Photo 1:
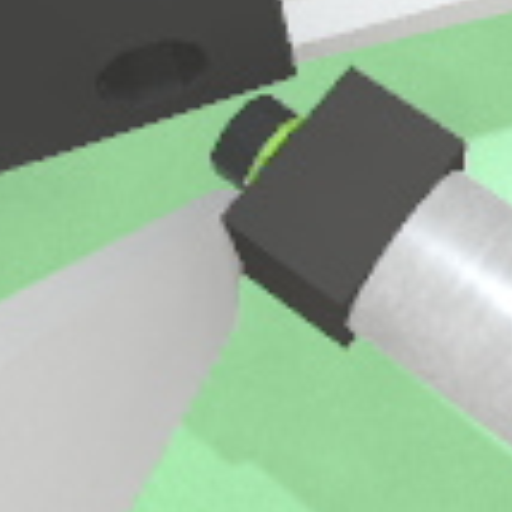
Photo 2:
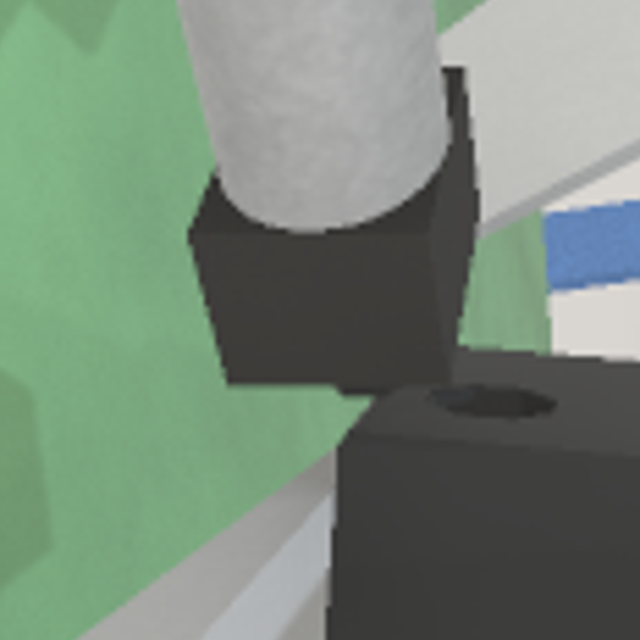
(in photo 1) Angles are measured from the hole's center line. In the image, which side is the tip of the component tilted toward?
Left
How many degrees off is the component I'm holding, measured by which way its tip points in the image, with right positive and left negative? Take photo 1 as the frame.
-34°
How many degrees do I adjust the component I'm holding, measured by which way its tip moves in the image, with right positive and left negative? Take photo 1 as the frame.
34°
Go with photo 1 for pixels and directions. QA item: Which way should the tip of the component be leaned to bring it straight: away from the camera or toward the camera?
The tip should be leaned 4° away from the camera.
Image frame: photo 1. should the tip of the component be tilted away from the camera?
yes
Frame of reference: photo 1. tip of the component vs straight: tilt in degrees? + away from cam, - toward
-4°
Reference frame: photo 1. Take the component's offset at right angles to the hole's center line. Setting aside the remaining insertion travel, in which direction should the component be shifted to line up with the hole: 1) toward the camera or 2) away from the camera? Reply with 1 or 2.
1
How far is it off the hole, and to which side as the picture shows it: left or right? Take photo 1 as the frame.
5.9 mm to the right
